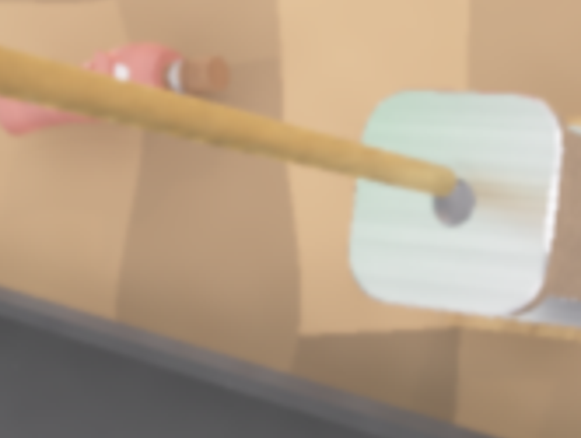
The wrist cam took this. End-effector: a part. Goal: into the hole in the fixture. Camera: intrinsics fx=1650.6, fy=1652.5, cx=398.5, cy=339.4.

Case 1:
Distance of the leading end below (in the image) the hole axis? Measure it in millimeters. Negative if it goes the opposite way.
-2.3
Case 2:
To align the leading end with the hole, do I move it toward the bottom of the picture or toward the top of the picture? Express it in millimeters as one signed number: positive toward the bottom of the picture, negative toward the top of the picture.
2.3
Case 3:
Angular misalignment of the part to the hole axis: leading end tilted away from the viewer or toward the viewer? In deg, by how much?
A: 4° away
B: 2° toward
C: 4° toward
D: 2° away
A
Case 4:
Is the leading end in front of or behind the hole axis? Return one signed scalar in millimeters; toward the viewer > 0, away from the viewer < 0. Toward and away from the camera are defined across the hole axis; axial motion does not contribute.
-2.3
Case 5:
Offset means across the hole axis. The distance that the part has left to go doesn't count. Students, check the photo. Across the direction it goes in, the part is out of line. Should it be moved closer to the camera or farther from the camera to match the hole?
Closer
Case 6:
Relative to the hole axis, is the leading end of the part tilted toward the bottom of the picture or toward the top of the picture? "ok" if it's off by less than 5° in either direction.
ok
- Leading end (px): (442, 181)
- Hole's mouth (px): (453, 202)
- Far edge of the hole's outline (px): (433, 197)
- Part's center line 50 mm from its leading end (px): (242, 131)
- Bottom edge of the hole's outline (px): (447, 226)
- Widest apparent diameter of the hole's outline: 50 px
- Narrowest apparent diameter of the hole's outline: 43 px
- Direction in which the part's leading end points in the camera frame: [0.44, 0.02, 0.90]
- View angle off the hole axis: 29°
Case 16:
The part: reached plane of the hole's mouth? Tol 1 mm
Yes
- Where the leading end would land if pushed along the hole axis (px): (443, 181)
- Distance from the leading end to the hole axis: 3.2 mm
